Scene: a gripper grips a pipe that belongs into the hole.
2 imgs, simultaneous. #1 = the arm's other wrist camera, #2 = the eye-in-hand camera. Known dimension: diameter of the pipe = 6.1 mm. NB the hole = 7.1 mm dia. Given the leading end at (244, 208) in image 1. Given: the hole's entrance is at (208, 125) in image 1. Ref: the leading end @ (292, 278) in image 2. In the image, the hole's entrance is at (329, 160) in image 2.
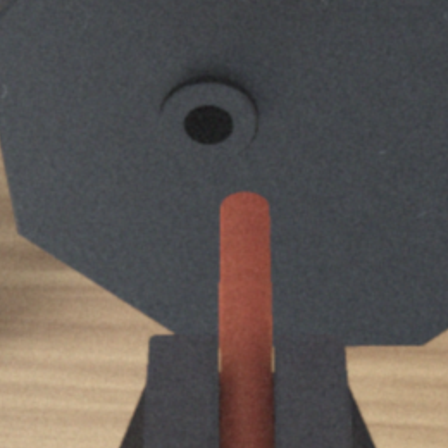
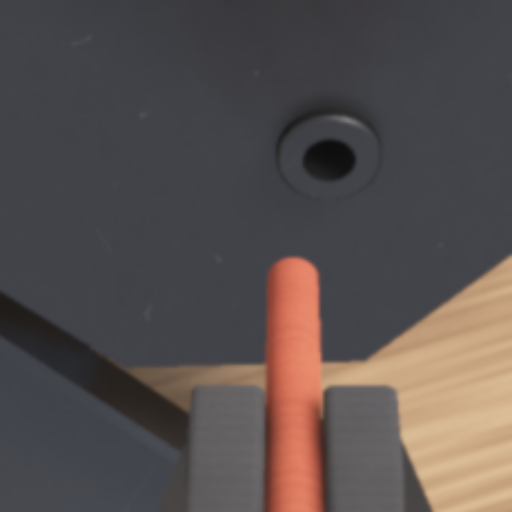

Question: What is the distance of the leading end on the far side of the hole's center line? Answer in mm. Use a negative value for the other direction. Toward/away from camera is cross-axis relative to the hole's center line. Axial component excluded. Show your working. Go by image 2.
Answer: Image 2: leading end at (292, 278), hole at (329, 160)
Image 1: leading end at (244, 208), hole at (208, 125)
Let g be the gap along the axis, d the offset away from image 2's camera, and s the offset to the right in image 2
s ≈ -5.3 mm
In image 2 it looks 14.2 mm out along the axis: 0.6 g + 0.8 d + 0.02 s = 14.2
In image 1 it looks 10.4 mm out along the axis: 0.61 g - 0.79 d + 0.07 s = 10.4
Solving: g = 20.7 mm, d = 2.4 mm
So: +2.4
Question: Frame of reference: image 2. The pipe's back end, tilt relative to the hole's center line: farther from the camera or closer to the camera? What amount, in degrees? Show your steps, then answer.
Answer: If it were straight, the pipe would be seen about 42° from end-on
It's seen about 36° from end-on
Its back end leans 42 - 36 = 6° closer to the camera, so its leading end points farther from the camera
So: closer, 6 degrees
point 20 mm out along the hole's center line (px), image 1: (204, 219)
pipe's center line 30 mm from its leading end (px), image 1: (246, 406)
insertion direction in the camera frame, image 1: [0.08, -0.65, 0.76]
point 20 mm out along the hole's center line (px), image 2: (335, 259)
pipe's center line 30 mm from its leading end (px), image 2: (293, 445)
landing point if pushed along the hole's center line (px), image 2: (290, 175)
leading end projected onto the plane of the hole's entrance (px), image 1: (245, 111)
